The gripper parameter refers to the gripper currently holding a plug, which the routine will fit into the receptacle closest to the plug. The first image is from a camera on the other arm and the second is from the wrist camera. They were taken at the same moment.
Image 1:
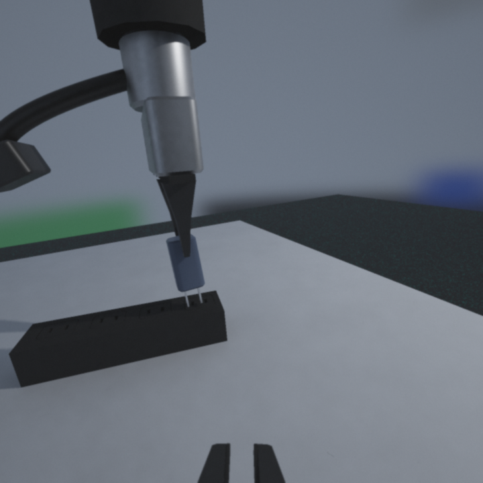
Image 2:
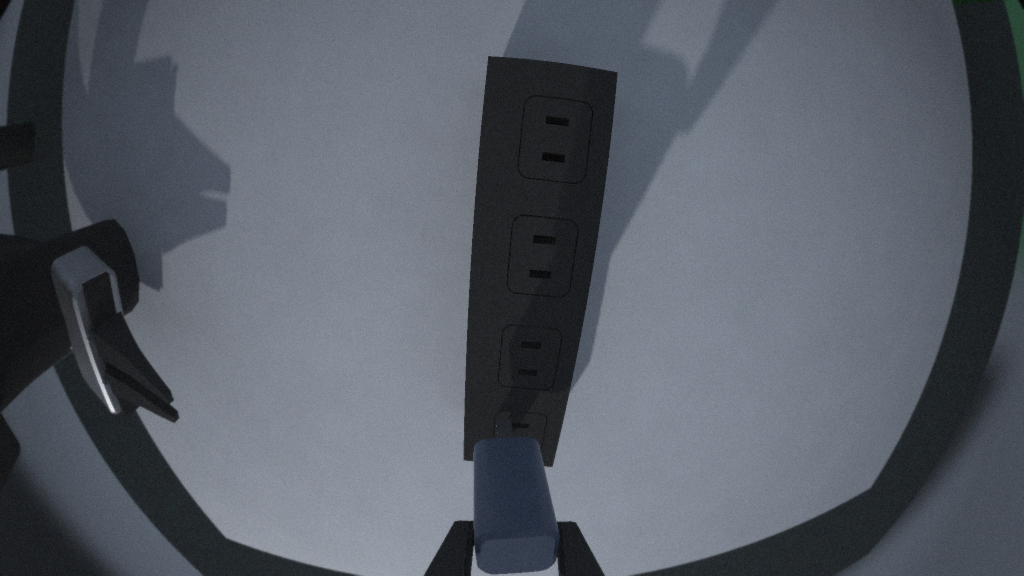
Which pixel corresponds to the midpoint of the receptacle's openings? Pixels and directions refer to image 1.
(199, 302)

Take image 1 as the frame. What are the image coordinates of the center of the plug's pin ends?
(194, 303)

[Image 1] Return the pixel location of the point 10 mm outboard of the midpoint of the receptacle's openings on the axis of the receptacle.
(198, 292)

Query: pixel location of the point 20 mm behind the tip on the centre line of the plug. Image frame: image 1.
(190, 284)

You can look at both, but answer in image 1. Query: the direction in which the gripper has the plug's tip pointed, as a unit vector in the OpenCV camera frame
[0.16, 0.96, 0.22]

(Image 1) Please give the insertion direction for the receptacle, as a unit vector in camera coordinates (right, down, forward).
[0.07, 0.95, 0.29]

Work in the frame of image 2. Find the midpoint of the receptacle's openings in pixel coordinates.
(518, 435)

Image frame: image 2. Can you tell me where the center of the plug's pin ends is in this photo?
(503, 430)

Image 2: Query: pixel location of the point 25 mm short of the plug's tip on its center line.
(507, 469)

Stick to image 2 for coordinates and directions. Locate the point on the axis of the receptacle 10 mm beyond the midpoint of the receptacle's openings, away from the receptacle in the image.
(518, 451)

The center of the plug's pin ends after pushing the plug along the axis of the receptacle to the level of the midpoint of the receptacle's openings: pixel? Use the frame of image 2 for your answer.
(503, 426)

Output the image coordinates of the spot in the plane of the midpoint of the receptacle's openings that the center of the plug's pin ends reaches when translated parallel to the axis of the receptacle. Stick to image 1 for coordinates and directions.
(195, 306)

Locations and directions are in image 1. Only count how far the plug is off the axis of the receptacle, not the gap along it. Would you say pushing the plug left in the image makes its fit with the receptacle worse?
Yes

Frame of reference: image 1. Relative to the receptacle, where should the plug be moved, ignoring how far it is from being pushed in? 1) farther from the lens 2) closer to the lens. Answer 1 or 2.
1

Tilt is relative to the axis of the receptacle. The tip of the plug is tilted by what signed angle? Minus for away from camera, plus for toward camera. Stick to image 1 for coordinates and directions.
+5°

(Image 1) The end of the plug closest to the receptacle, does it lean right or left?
It leans right.

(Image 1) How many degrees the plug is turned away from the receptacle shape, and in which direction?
5° counterclockwise

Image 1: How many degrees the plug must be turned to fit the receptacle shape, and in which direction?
5° clockwise
